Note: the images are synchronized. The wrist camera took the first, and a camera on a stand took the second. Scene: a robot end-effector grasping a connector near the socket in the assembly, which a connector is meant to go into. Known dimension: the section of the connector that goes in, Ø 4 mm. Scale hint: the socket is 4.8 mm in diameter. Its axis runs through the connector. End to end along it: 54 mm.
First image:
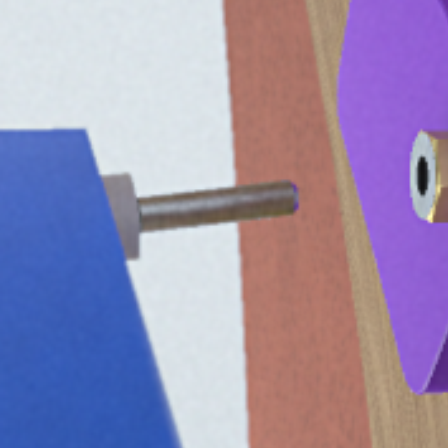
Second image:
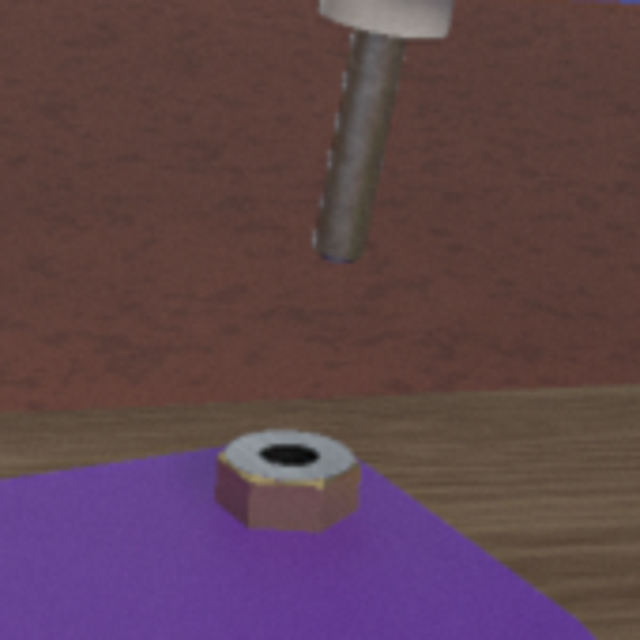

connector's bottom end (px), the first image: (295, 196)
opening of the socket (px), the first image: (422, 175)
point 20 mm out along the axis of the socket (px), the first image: (252, 178)
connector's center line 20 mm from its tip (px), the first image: (115, 218)
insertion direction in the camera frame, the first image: [1.00, 0.00, -0.02]
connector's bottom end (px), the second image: (337, 258)
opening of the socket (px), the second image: (289, 455)
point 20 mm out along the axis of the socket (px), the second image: (304, 204)
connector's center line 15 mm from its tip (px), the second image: (375, 61)
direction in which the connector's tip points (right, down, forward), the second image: [-0.17, 0.90, 0.40]
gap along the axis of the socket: 16 mm
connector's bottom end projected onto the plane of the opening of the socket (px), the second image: (324, 450)
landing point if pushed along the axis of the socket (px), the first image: (429, 194)

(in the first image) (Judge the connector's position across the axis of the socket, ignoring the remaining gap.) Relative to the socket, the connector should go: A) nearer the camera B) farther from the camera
B

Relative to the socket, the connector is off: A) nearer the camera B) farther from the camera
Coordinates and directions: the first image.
A

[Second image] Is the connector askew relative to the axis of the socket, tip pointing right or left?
left
